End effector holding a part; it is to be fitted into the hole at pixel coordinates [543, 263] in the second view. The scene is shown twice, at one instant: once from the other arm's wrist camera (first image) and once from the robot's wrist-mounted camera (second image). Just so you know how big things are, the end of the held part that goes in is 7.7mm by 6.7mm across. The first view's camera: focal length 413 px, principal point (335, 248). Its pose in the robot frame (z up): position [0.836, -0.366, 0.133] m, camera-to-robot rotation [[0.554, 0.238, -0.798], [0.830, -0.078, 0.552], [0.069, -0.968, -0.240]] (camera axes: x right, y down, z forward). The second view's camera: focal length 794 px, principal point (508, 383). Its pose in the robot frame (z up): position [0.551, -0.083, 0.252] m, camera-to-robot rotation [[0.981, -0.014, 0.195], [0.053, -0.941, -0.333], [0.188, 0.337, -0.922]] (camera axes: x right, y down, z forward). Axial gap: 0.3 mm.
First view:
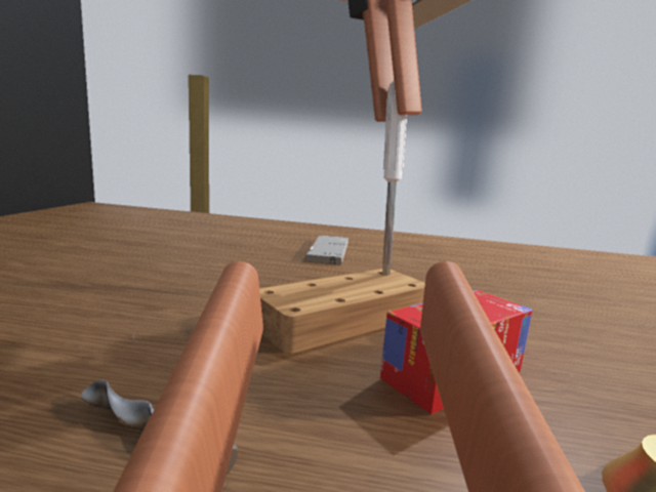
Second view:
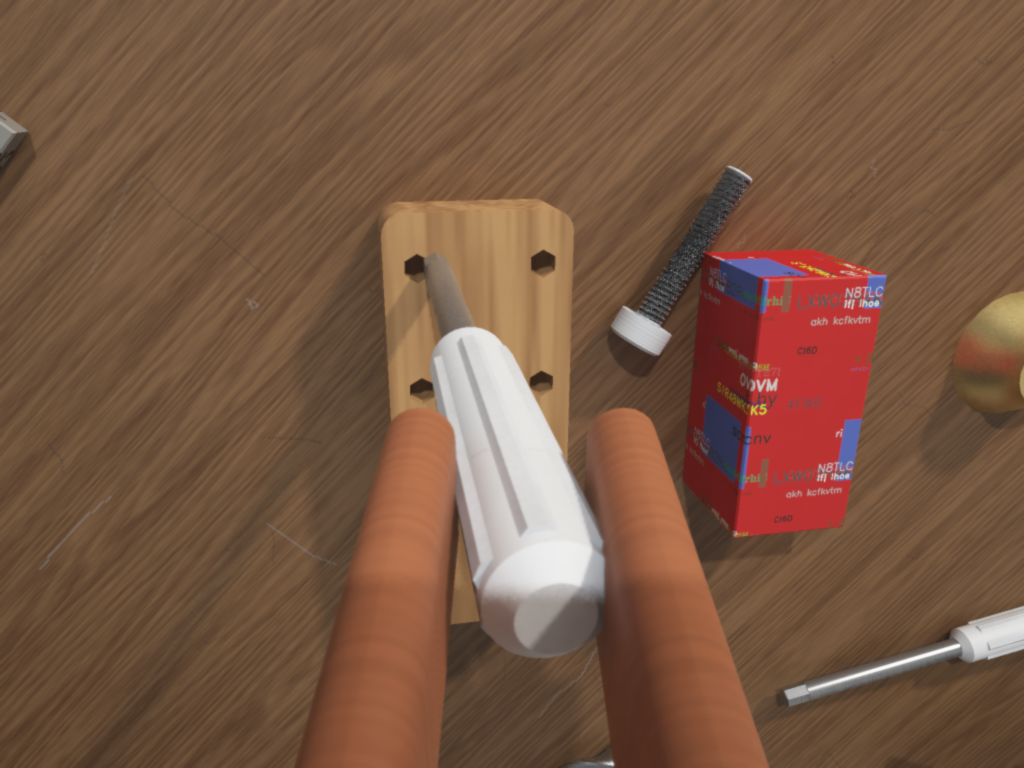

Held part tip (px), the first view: (386, 274)
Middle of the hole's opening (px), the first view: (412, 285)
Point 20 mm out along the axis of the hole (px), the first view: (414, 262)
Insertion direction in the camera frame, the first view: [-0.07, 0.97, 0.24]
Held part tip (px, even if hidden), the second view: (435, 265)
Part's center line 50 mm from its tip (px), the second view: (452, 314)
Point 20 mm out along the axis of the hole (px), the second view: (560, 278)
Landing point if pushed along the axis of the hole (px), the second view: (435, 264)
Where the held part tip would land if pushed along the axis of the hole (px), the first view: (386, 274)

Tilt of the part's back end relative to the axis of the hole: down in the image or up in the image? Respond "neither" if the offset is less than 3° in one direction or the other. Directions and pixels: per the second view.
neither

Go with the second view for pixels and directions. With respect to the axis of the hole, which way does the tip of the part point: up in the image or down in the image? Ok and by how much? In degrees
Up, 1°

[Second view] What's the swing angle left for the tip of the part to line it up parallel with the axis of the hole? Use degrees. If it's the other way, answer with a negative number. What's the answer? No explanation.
2

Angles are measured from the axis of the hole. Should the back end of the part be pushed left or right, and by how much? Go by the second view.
Right, 2°

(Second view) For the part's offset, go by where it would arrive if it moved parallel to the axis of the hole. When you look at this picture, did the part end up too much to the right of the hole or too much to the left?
left

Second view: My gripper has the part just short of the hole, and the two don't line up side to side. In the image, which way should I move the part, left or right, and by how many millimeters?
Right, 31.9 mm

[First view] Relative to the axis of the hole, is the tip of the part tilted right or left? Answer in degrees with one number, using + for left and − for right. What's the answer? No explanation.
-2

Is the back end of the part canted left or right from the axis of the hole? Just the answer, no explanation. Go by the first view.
Left
